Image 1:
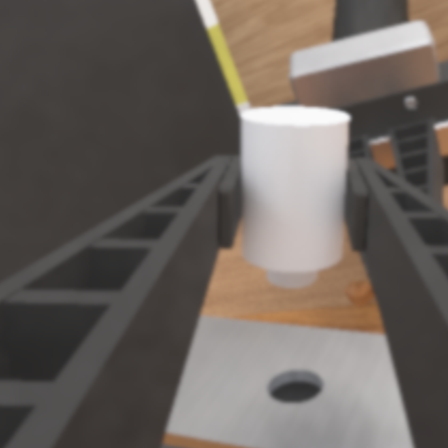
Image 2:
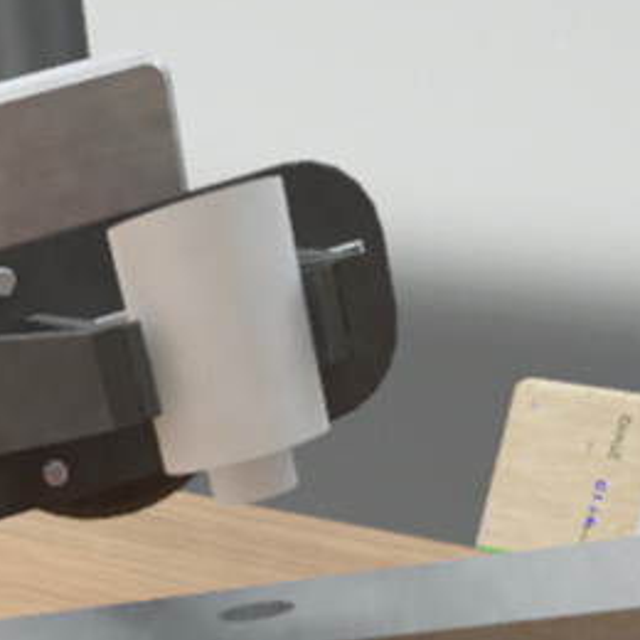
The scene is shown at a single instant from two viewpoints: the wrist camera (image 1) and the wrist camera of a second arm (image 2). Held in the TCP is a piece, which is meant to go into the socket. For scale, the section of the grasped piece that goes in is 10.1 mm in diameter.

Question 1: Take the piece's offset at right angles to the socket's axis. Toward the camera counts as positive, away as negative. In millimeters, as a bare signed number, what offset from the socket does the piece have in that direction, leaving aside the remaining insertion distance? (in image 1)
-11.6
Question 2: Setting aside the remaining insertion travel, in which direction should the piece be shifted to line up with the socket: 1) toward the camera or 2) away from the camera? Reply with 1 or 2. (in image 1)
1
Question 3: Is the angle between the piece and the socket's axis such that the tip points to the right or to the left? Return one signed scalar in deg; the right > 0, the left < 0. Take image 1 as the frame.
-5.5
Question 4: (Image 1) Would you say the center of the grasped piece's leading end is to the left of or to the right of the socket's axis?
Right
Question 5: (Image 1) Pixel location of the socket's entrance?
(295, 385)
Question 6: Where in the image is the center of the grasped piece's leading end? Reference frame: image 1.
(291, 277)
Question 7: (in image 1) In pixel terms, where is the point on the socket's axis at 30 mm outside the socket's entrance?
(282, 235)
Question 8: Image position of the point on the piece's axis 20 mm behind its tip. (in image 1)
(293, 180)
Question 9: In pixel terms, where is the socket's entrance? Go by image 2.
(255, 611)
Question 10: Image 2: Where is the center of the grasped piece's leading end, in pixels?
(256, 494)
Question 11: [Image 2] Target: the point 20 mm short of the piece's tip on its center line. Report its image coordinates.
(218, 322)
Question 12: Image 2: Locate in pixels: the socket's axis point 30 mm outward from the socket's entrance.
(226, 378)
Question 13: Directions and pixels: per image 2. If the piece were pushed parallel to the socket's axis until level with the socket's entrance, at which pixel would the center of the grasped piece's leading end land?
(273, 628)
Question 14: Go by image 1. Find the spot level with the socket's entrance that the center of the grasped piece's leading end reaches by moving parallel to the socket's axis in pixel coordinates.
(297, 352)
